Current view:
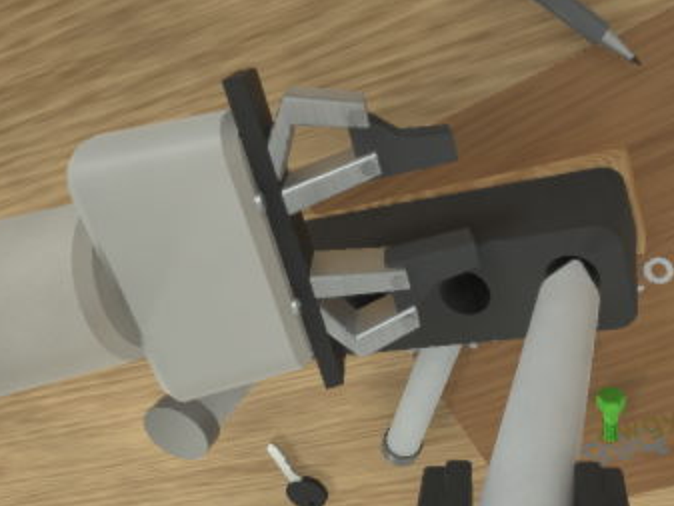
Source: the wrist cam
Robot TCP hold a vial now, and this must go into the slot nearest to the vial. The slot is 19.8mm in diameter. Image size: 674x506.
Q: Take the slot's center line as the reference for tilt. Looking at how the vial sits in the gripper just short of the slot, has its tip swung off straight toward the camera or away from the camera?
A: Its tip has swung 1.9° toward the camera.

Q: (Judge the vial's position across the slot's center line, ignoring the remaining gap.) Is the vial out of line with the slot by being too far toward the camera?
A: Yes

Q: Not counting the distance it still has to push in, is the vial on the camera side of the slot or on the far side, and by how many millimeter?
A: On the camera side, 8.7 mm.

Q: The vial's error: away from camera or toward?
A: Toward the camera.
